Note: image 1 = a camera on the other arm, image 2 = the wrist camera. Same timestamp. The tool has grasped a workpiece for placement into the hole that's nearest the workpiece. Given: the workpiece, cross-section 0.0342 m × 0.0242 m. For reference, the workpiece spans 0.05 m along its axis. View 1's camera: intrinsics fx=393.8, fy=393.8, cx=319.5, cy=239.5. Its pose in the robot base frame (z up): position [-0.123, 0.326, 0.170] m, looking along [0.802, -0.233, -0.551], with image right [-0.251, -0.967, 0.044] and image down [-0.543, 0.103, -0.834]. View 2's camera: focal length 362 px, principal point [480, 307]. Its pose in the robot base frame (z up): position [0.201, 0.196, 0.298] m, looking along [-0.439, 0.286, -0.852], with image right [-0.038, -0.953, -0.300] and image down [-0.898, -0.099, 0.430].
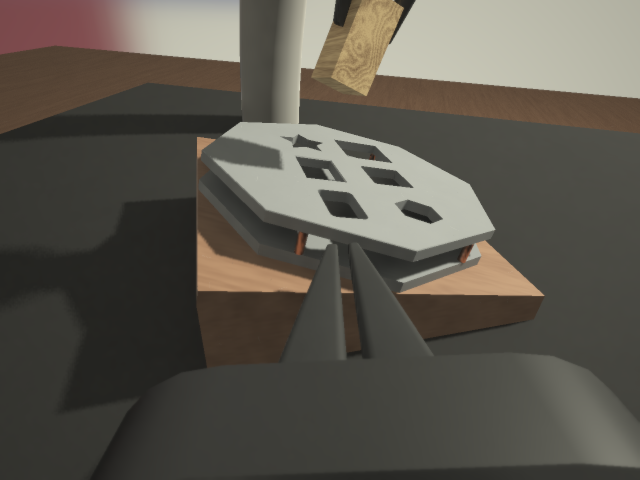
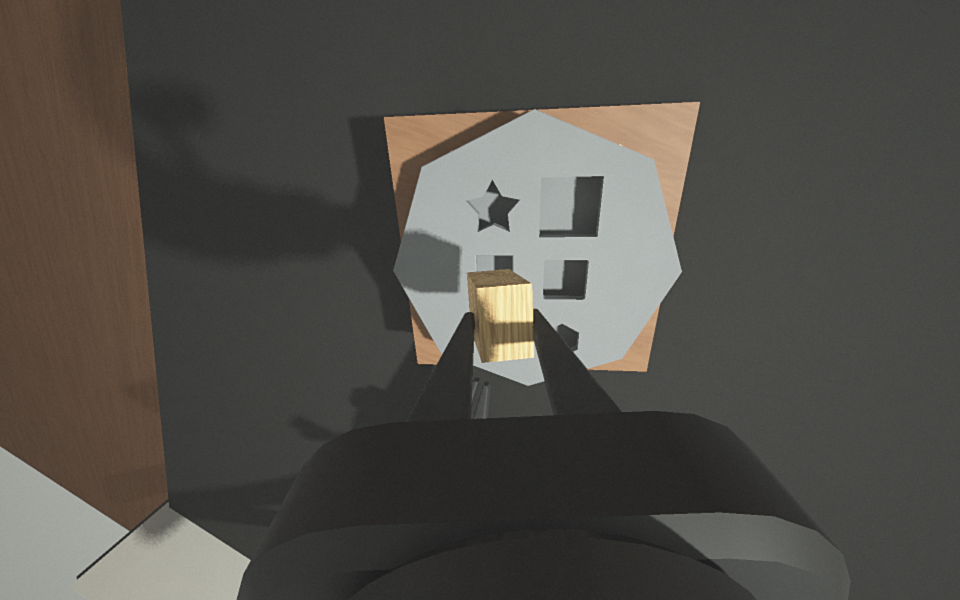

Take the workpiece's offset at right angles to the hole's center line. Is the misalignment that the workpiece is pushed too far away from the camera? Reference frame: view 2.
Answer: No
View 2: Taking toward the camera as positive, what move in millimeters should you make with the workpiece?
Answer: -7.4 mm
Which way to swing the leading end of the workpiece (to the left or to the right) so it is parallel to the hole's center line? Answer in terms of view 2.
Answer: right
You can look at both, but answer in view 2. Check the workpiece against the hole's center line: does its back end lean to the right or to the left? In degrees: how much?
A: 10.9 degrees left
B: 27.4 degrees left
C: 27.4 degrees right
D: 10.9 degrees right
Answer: D
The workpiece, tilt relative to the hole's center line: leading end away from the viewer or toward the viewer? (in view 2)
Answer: away
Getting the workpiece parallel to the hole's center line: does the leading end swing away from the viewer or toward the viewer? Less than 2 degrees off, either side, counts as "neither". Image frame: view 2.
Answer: toward
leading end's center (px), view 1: [337, 86]
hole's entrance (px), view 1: [319, 168]
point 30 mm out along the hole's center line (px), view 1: [330, 122]
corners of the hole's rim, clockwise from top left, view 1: [295, 155], [330, 160], [346, 181], [307, 177]
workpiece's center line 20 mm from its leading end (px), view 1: [351, 53]
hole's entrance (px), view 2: [494, 279]
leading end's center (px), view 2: [489, 300]
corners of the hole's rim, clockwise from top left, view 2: [475, 255], [512, 255], [512, 302], [477, 302]
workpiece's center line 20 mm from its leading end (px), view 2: [495, 308]
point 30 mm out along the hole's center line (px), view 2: [490, 297]
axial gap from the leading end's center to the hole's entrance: 0.0499 m
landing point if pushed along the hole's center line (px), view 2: [496, 269]
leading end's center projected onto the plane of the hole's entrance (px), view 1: [318, 164]
